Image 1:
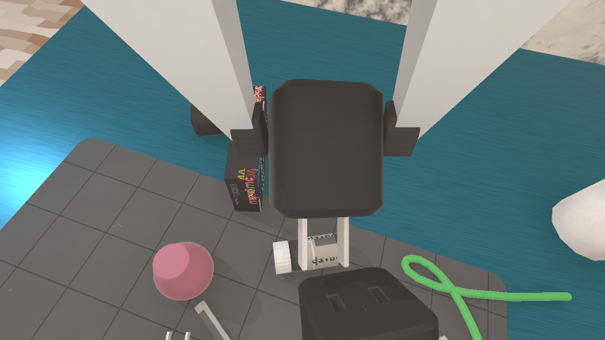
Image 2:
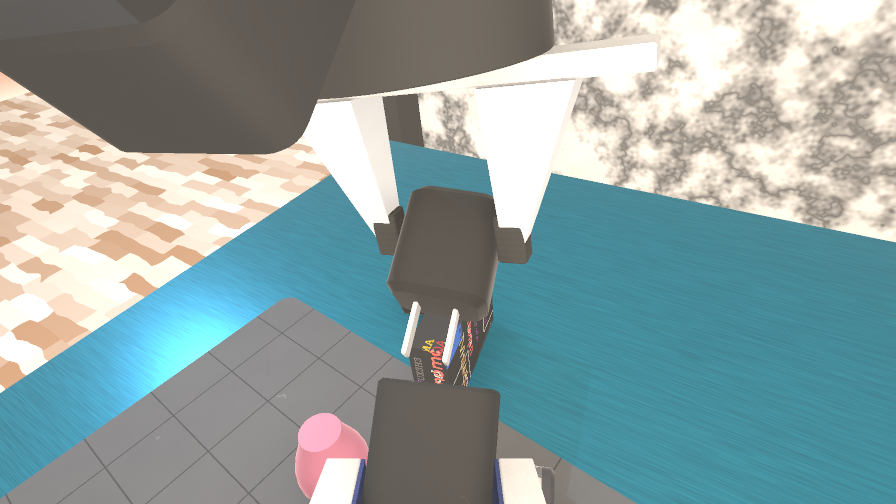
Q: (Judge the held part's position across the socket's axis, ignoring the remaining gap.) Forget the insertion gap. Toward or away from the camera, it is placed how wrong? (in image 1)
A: Too far away from the camera
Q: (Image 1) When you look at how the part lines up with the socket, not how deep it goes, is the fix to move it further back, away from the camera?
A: No
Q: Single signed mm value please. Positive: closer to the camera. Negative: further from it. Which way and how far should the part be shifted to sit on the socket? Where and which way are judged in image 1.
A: 6.6
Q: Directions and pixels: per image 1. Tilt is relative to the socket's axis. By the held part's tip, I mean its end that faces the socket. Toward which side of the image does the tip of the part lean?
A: Left
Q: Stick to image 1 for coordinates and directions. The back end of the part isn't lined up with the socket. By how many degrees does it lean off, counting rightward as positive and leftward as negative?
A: +4°
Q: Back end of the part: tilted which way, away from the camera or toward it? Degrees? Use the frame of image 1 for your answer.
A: Away from the camera, 7°
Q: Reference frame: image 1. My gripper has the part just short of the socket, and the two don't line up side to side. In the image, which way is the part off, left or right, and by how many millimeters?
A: Left, 9.4 mm
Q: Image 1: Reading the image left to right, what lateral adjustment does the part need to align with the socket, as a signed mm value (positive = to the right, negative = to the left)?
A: +9.4 mm
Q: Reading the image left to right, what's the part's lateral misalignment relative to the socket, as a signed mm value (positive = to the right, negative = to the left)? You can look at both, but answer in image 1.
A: -9.4 mm
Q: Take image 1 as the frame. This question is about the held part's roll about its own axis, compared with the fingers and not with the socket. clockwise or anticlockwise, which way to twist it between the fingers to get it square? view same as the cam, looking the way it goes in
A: clockwise
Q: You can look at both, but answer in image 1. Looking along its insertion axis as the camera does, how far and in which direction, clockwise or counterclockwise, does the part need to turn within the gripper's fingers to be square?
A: It needs to turn 16° clockwise in the fingers.
